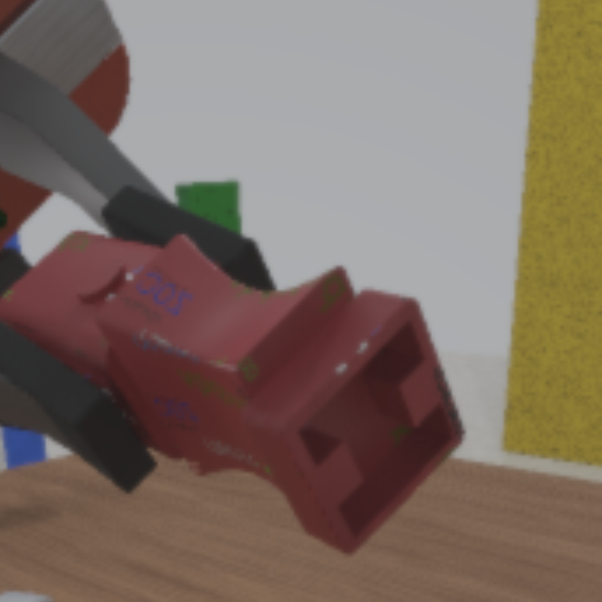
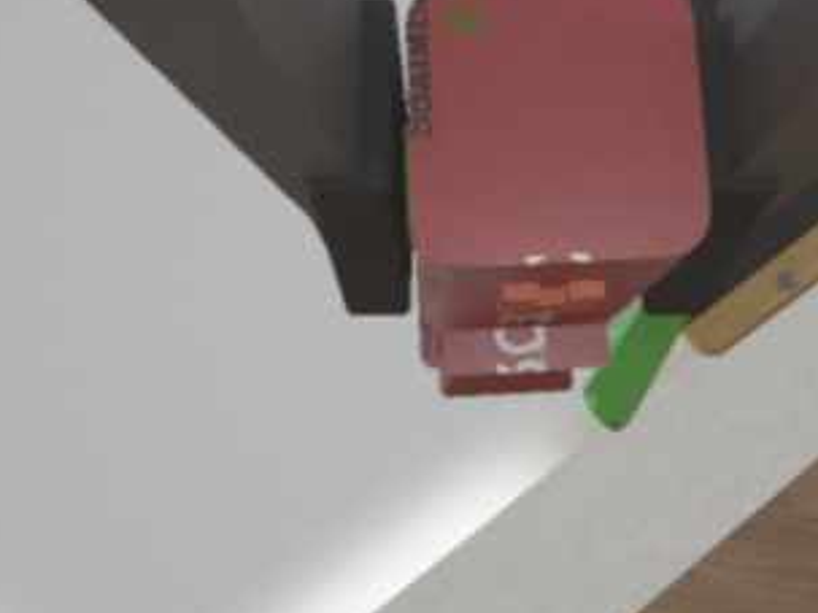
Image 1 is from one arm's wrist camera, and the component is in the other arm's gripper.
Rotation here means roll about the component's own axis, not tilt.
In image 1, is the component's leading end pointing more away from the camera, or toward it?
toward

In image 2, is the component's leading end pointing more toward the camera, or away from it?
away

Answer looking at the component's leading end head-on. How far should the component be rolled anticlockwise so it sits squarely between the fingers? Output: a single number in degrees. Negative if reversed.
3

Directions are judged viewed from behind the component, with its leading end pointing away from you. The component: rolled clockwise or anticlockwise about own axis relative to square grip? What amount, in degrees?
3° anticlockwise
